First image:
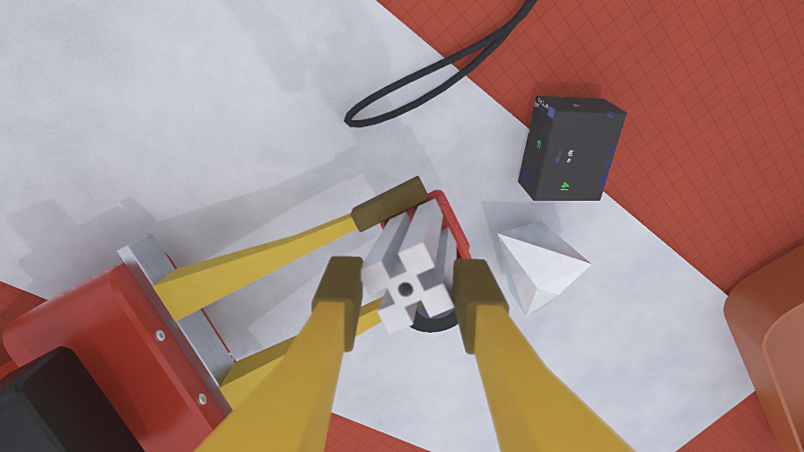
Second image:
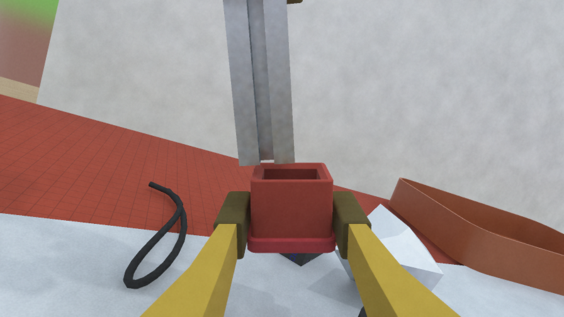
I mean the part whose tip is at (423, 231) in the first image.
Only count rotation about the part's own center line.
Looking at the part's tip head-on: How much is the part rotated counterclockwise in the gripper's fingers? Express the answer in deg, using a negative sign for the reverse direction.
-27.4

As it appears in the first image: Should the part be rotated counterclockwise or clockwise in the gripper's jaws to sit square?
Clockwise

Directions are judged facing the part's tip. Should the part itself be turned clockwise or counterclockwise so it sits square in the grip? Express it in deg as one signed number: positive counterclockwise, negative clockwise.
27.4
